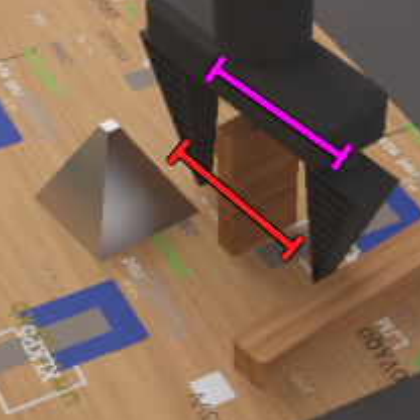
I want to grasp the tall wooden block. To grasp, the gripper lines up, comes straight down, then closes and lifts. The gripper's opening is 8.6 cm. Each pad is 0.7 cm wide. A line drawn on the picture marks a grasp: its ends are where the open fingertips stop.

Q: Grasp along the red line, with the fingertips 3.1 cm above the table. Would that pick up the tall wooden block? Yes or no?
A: Yes
